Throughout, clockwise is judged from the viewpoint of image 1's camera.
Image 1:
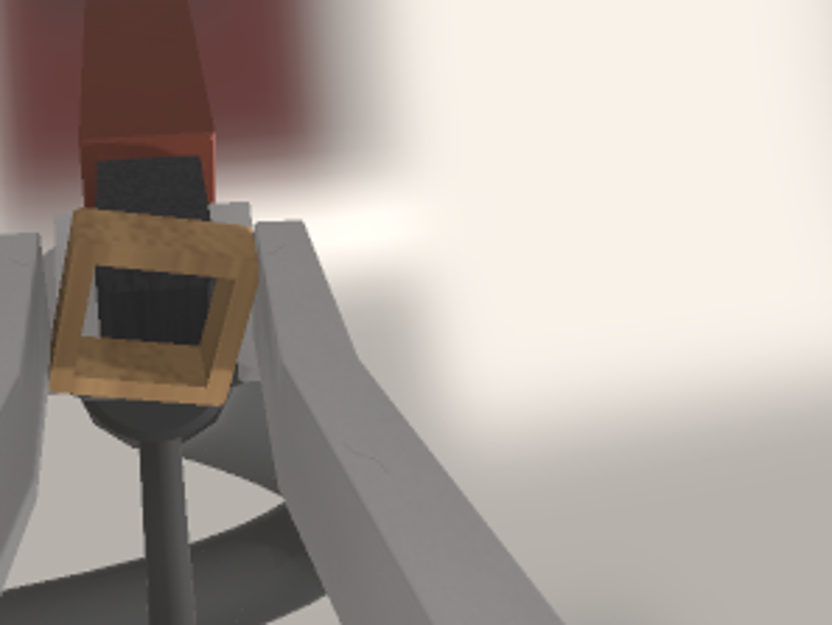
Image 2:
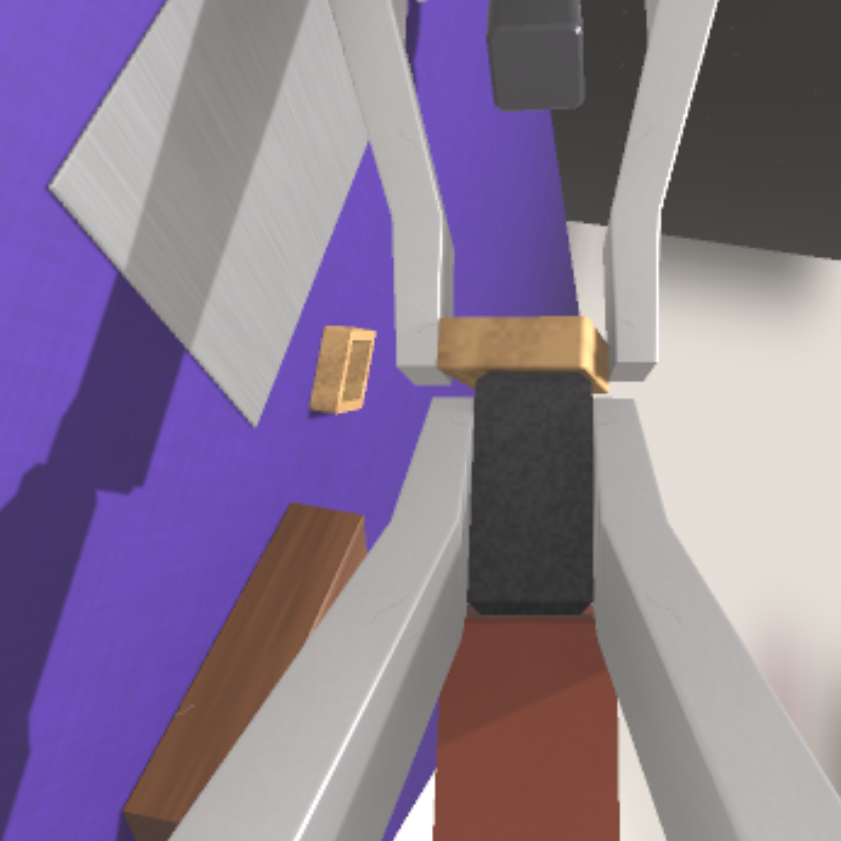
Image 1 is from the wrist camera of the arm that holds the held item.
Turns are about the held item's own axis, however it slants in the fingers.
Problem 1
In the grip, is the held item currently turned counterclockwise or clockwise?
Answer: clockwise

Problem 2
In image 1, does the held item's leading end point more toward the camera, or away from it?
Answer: away
